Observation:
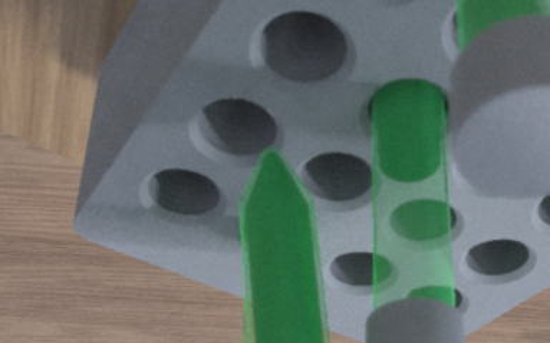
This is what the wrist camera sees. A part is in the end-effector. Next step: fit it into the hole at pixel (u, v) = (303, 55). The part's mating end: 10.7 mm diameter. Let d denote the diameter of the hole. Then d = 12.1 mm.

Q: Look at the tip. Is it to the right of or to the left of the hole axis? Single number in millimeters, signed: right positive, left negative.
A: -3.7
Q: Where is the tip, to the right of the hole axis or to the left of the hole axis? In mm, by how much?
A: 3.7 mm left
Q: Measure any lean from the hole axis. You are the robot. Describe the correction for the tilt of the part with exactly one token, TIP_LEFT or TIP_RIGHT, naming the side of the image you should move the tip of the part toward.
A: TIP_RIGHT
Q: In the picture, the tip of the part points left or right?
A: left
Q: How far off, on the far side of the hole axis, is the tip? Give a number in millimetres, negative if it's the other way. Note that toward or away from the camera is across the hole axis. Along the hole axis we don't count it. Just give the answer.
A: +13.5
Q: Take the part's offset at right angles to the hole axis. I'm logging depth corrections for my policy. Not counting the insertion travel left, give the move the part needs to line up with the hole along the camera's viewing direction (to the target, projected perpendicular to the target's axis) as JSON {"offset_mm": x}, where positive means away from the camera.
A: {"offset_mm": -13.5}
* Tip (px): (271, 153)
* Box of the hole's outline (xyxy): [258, 17, 347, 89]
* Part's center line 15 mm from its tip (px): (279, 236)
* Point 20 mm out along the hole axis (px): (298, 170)
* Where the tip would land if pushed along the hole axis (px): (273, 125)
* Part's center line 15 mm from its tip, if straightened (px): (266, 236)
